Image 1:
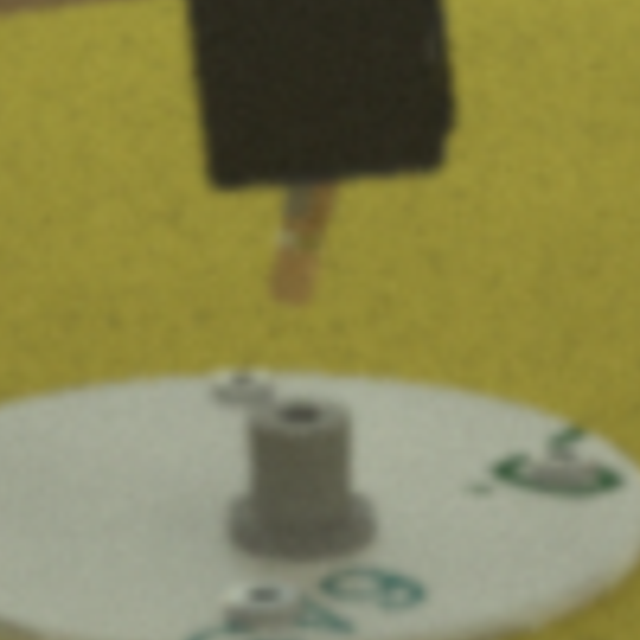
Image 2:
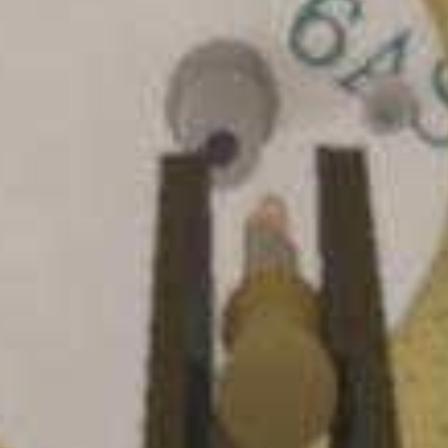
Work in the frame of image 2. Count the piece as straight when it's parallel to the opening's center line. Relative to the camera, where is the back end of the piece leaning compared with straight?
Toward the camera

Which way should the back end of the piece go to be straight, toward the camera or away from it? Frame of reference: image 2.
Away from the camera, by 13°.

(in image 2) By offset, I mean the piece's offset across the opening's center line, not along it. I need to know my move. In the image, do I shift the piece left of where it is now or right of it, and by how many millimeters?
Left of it, 5 mm
